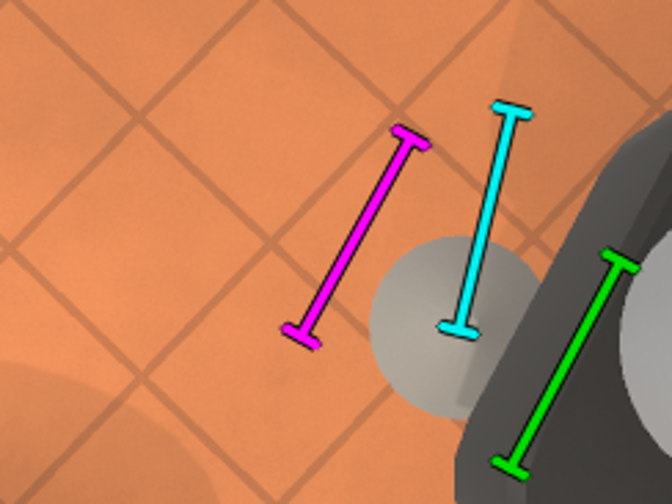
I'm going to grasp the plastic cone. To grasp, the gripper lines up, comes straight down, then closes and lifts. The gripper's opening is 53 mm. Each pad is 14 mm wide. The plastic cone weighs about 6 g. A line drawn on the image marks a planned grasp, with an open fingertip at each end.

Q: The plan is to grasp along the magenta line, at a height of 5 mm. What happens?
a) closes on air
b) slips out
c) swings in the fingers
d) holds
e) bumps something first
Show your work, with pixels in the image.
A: Open fingertips: (300, 336) and (410, 137)
Way in: clear.
Between the pads: nothing. They close 12 mm to the side of it.
Answer: a
